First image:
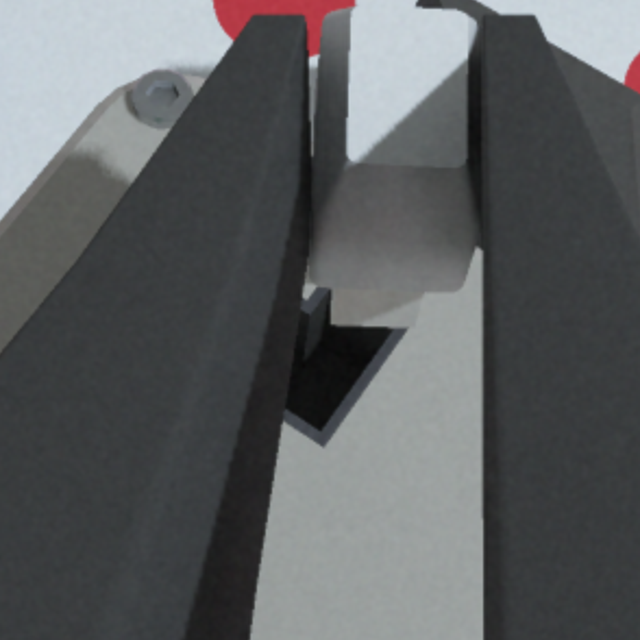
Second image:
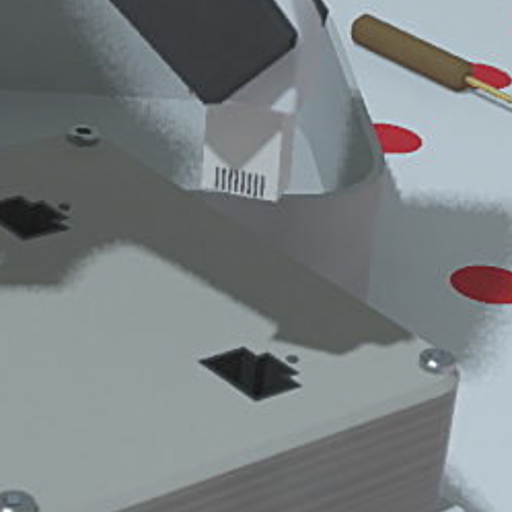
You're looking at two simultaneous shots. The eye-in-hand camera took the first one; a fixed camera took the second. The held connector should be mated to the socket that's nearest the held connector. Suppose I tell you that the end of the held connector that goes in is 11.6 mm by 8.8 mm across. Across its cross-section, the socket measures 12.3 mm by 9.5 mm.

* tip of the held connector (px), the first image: (374, 258)
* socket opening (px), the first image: (325, 359)
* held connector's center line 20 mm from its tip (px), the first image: (393, 159)
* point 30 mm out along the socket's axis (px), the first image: (347, 228)
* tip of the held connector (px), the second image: (245, 187)
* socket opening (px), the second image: (249, 373)
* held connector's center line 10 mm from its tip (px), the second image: (250, 125)
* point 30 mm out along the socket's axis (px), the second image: (270, 200)
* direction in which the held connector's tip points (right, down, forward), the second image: [-0.13, 0.90, 0.41]
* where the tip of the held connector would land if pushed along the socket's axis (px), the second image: (224, 374)
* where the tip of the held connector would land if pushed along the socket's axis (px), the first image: (346, 395)
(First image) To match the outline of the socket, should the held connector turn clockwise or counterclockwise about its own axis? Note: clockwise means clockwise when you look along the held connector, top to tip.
clockwise
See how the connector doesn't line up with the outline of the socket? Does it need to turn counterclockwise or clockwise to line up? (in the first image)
clockwise
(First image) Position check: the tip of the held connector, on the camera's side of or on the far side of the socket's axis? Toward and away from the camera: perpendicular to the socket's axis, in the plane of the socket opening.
camera's side
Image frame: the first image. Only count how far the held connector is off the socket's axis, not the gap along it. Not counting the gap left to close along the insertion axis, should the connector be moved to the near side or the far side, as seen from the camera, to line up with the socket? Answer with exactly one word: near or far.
far
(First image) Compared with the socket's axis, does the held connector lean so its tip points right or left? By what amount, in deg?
0 degrees
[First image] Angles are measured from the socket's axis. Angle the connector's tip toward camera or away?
toward
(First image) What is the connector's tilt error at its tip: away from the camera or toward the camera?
The tip is off by 3° away from the camera.
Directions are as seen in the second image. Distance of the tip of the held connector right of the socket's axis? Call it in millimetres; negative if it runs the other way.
-3.9
